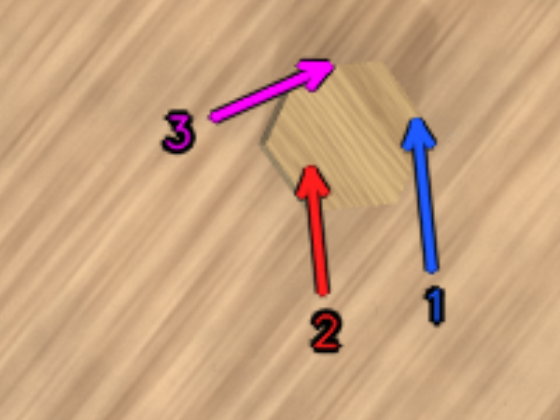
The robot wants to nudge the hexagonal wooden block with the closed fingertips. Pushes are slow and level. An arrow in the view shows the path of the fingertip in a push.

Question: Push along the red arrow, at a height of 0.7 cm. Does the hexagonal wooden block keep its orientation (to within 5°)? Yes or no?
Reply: No
